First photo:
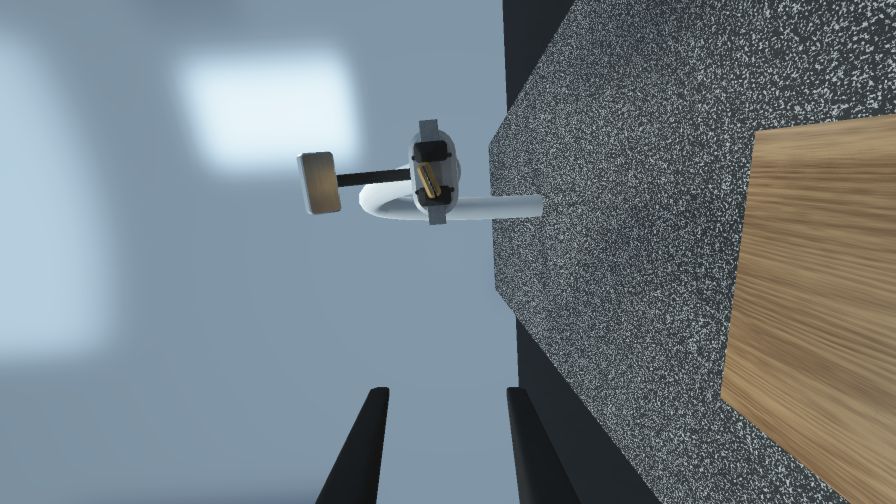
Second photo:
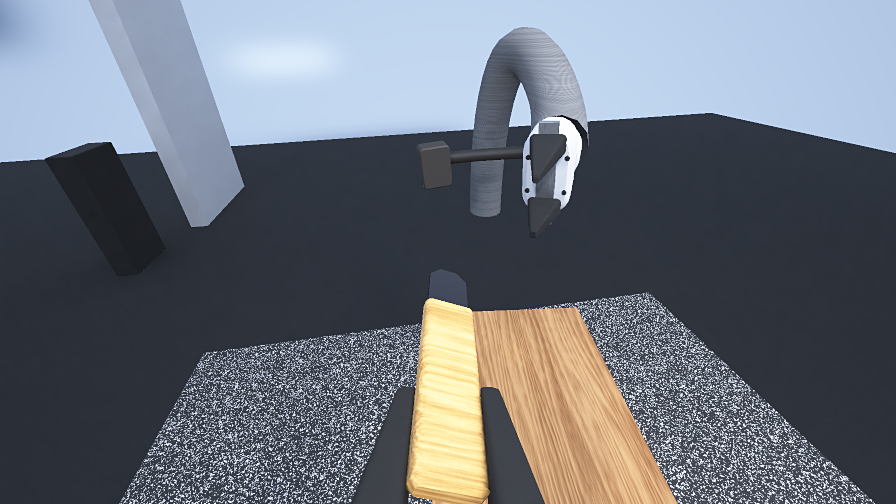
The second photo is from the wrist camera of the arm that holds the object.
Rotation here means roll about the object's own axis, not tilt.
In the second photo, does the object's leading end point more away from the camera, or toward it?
away

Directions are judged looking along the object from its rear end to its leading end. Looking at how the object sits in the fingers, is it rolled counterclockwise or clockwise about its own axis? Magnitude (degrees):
clockwise, 18°

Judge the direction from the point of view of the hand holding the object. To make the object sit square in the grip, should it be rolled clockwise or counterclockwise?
counterclockwise
